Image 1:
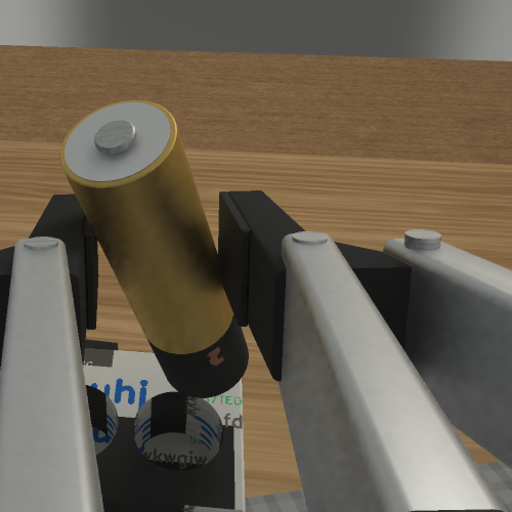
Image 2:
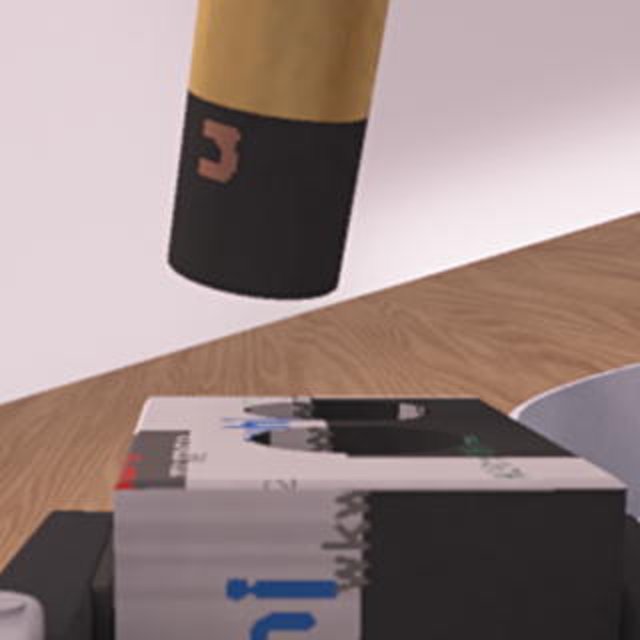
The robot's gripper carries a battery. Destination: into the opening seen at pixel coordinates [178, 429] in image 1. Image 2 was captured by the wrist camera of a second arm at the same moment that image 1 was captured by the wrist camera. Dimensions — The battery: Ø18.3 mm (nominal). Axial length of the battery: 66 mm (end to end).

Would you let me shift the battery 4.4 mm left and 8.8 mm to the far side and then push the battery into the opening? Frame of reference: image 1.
Not yet. That move goes the wrong way. Swing the battery's tail end 15 degrees right and 9 degrees to the far side, pivoting on its tip. Shift the battery 4.4 mm left and 8.8 mm to the near side. Then push it straight in.
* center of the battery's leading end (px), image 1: [205, 359]
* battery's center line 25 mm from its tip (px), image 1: [178, 292]
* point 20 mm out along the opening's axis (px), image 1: [182, 372]
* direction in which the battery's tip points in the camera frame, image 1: [0.29, 0.64, 0.72]
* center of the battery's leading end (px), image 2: [252, 274]
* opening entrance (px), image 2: [336, 410]
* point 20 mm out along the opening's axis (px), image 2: [339, 212]
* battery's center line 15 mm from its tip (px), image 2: [274, 129]
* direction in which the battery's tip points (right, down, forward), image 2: [-0.14, 0.87, 0.47]
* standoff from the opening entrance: 13.8 mm
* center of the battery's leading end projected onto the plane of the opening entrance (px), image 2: [252, 405]
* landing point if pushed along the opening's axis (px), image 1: [201, 397]
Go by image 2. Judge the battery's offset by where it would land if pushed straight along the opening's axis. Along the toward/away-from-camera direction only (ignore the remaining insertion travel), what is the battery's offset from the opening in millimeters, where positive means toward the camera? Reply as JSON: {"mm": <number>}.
{"mm": -4.3}
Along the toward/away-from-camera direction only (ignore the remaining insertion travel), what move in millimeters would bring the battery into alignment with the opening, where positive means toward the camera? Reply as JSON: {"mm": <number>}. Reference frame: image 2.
{"mm": 4.3}
